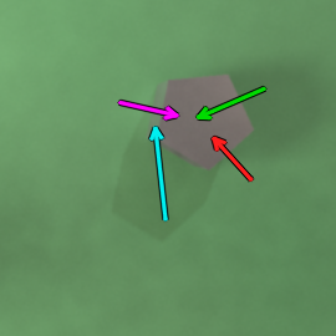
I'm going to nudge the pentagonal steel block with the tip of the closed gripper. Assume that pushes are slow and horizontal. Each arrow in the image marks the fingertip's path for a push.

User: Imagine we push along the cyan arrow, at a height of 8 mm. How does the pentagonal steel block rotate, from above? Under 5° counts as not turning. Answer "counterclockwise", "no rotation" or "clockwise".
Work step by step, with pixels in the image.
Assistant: The push goes from (165, 219) to (155, 128).
In the image, it goes mostly up.
The center of mass is at (195, 118).
The push's line passes left of the center of mass.
Pushing up, left of the center of mass, turns it clockwise.
Answer: clockwise
